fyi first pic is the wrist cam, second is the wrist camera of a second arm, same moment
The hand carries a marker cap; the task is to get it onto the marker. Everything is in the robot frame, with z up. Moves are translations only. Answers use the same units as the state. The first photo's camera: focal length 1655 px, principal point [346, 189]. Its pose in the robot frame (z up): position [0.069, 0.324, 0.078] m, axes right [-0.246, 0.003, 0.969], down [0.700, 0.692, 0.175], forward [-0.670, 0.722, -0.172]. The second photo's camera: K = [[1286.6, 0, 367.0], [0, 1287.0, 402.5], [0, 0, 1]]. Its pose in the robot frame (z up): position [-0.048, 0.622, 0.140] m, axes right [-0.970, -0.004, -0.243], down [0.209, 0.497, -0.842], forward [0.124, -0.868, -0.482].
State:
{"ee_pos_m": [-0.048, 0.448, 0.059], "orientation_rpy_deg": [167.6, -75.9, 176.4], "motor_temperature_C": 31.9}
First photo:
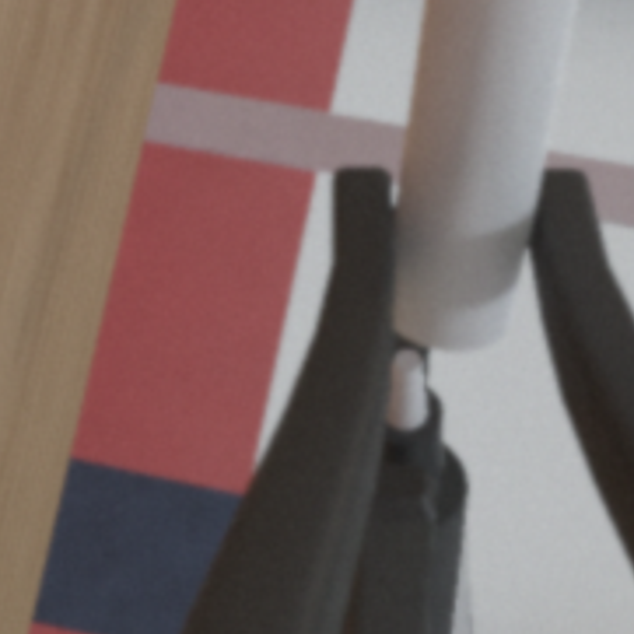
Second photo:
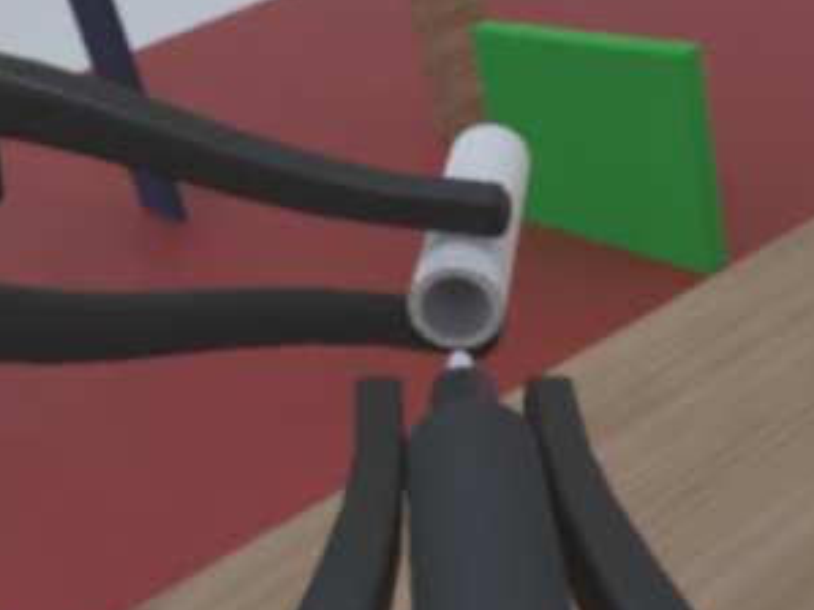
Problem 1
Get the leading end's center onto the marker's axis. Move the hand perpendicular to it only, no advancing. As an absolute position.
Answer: [-0.047, 0.448, 0.055]
